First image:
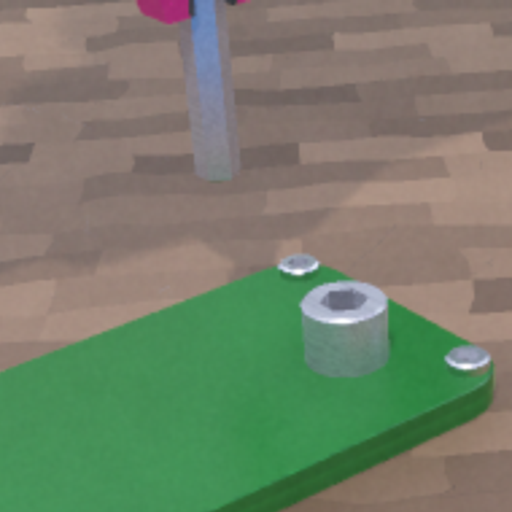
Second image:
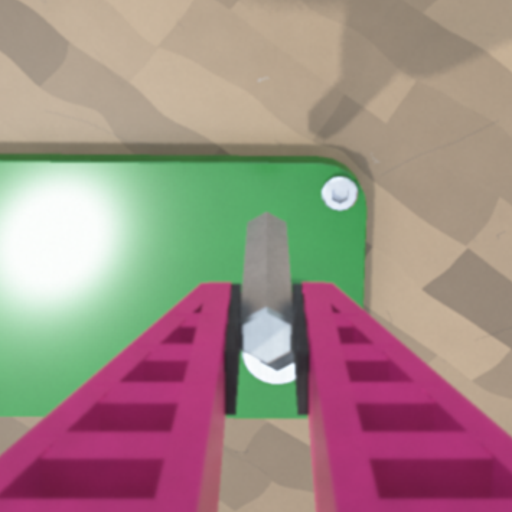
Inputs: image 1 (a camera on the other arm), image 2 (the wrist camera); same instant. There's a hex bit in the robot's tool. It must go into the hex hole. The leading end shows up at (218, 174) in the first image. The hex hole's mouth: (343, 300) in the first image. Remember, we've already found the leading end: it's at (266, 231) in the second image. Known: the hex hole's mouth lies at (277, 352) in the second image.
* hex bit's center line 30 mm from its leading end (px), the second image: (266, 329)
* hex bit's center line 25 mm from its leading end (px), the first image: (201, 10)
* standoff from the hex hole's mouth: 11.7 mm
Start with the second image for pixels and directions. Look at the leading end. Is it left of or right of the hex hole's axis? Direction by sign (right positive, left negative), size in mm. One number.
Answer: -1.5
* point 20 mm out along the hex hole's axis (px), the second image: (279, 424)
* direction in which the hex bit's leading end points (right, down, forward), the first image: [0.05, 0.77, 0.64]
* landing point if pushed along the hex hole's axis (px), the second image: (266, 206)
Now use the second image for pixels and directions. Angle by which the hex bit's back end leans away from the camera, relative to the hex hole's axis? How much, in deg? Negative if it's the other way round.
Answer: 0
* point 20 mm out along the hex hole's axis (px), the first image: (336, 172)
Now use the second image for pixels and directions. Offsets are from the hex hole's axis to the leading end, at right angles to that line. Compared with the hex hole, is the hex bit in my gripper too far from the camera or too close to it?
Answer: It's too close to the camera.
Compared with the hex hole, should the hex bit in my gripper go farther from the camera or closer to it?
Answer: It should go farther from the camera.
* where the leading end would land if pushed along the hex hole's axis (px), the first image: (226, 244)
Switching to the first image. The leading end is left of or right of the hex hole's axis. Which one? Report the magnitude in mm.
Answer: left, 17.5 mm
